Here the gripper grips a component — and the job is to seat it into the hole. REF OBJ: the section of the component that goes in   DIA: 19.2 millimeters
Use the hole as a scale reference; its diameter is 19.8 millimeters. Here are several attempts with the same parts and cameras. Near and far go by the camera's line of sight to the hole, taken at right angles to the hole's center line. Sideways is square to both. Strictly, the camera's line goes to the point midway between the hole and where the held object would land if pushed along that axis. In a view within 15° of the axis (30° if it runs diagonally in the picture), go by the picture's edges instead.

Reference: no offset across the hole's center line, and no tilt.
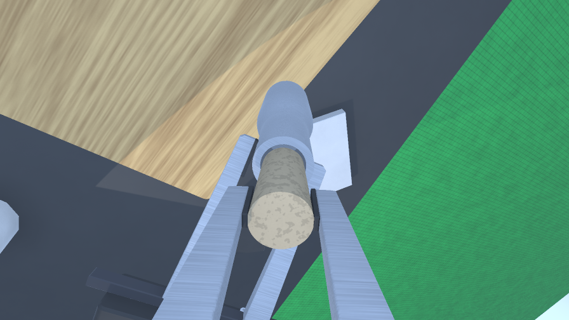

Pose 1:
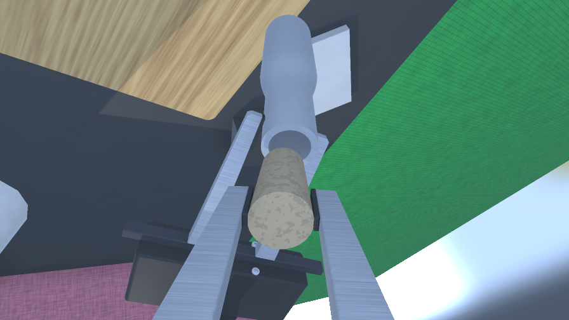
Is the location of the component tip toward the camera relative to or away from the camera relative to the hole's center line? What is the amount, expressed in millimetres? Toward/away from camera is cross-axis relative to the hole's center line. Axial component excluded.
Toward, 1.1 mm

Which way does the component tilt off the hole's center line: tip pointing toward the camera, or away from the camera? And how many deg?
Away, 20 degrees
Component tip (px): (283, 167)

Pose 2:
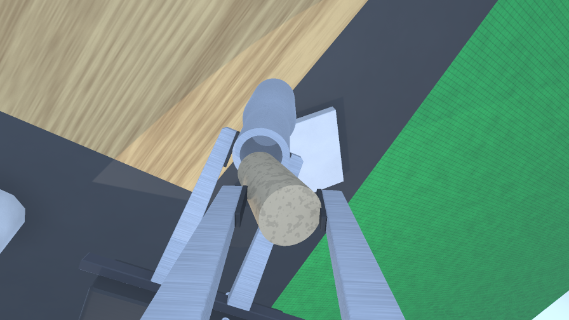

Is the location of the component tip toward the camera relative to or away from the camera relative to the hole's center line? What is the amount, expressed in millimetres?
Away, 1.8 mm

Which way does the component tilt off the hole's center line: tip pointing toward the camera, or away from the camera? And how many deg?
Away, 9 degrees
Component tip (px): (258, 171)

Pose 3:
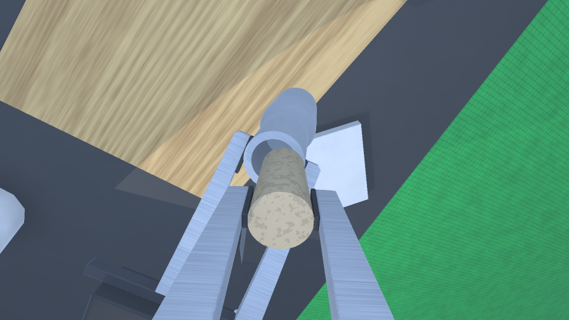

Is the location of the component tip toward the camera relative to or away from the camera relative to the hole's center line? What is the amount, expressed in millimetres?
Away, 0.5 mm

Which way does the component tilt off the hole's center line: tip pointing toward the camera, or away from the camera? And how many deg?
Toward, 1 degree
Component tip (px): (283, 167)

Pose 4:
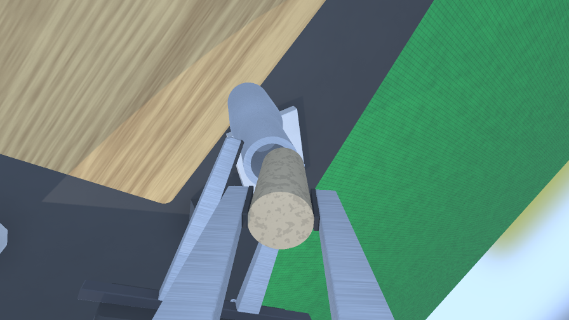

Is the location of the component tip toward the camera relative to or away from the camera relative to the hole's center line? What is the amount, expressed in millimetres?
Toward, 3.6 mm

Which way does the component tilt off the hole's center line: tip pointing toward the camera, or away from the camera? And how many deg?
Away, 5 degrees
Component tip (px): (283, 167)
